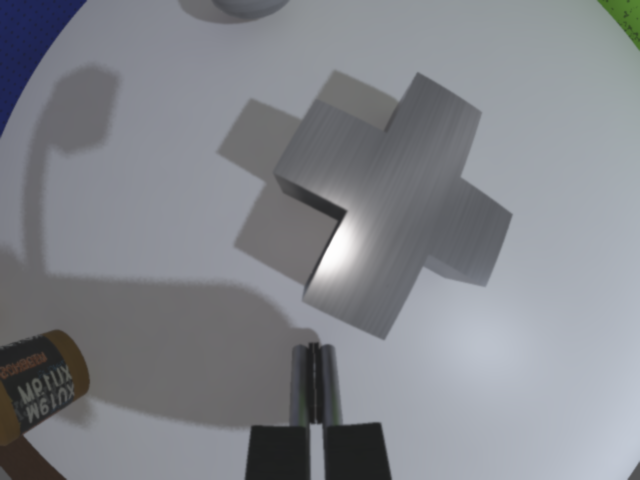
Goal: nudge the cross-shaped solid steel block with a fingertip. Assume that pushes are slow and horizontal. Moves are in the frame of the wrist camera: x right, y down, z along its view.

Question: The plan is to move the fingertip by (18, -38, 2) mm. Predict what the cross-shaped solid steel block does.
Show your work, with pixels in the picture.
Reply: The push goes from (314, 353) to (359, 261).
In the picture, it goes mostly up.
The center of mass is at (394, 200). Projected to the push's height, it's at (385, 205).
The push's line passes through the center of mass.
Pushing up, through the center of mass, slides it with almost no turn.
Answer: It slides along with almost no turn.

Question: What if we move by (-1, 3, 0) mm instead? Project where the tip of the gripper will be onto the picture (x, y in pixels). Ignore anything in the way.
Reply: (311, 359)

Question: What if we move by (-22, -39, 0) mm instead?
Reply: (258, 259)
